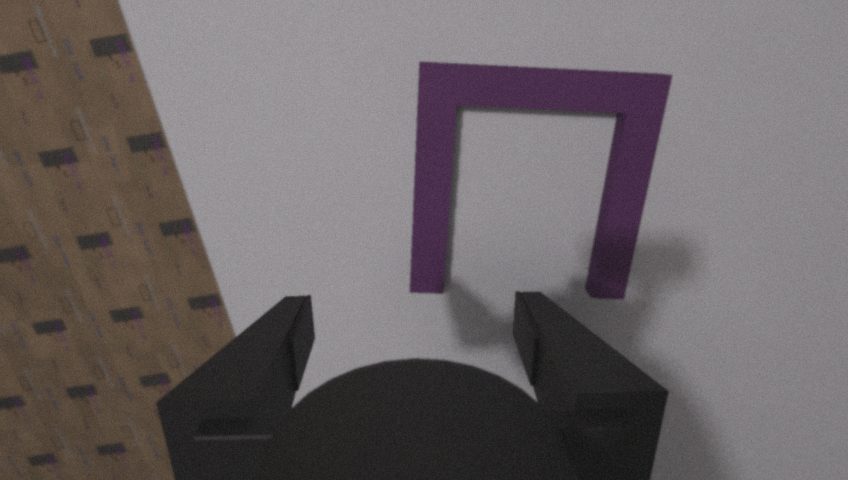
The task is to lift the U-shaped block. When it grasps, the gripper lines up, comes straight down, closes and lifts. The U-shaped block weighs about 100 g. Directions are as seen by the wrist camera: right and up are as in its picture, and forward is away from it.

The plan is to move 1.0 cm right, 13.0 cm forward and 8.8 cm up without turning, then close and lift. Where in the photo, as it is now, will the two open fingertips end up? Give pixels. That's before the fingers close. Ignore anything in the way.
[378, 131] and [491, 130]

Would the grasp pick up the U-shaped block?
Yes

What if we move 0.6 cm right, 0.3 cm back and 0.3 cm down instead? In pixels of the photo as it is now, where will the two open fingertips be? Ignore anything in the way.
[329, 328] and [533, 324]

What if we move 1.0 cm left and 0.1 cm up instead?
[284, 314] and [484, 310]

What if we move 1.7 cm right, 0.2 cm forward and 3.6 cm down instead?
[364, 425] and [561, 420]

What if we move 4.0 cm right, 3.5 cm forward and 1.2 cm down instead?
[434, 333] and [599, 330]
